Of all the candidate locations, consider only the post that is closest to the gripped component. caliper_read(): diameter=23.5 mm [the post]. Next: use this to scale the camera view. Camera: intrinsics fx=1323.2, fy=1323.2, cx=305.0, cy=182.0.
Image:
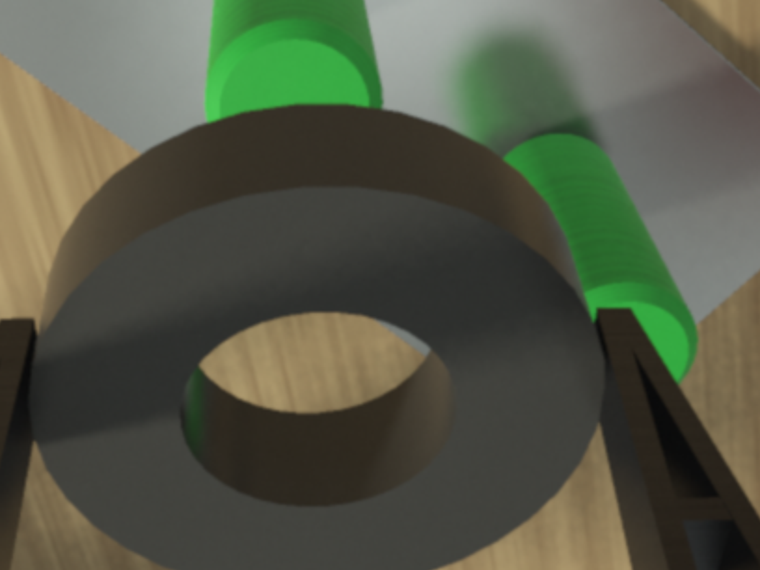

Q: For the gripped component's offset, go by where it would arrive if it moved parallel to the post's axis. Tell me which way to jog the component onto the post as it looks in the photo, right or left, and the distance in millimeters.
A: Left, 1 millimeter
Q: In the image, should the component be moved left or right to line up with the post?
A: Left
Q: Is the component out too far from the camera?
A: Yes
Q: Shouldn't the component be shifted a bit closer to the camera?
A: Yes
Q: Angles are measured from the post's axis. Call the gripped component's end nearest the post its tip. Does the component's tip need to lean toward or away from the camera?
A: It needs to lean away from the camera.
